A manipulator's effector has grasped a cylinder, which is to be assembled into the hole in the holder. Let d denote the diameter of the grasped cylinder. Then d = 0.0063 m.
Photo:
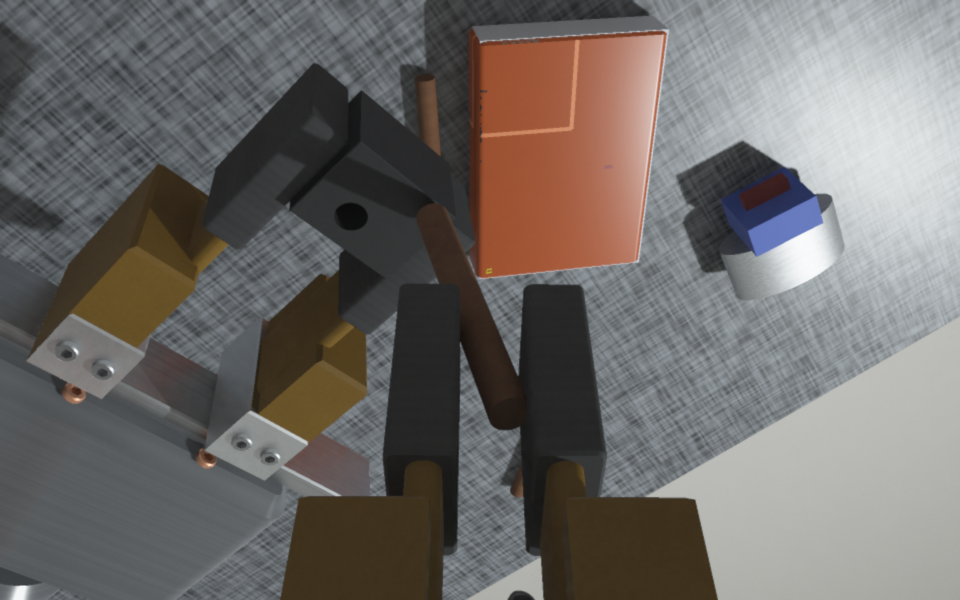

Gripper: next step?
Swing the cylinder's back end 8.4 degrees left and 3.5 degrees away from the camera, pivoting on its tip. Move the cylinder 15.6 mm left and 1.0 mm away from the camera. Then slide it straight in.
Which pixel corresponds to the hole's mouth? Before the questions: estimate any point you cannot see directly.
(350, 216)
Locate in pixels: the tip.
(432, 217)
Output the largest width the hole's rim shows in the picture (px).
34 px
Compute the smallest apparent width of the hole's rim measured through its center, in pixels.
28 px
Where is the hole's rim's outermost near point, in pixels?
(350, 202)
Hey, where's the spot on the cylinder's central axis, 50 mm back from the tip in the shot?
(500, 388)
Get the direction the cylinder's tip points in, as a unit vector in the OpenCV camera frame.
[-0.24, -0.58, 0.78]
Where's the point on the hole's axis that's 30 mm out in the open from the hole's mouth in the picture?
(347, 317)
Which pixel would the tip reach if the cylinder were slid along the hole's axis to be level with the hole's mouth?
(431, 210)
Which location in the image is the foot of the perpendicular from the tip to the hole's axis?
(350, 223)
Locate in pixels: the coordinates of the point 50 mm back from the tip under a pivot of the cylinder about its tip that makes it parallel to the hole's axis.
(450, 407)
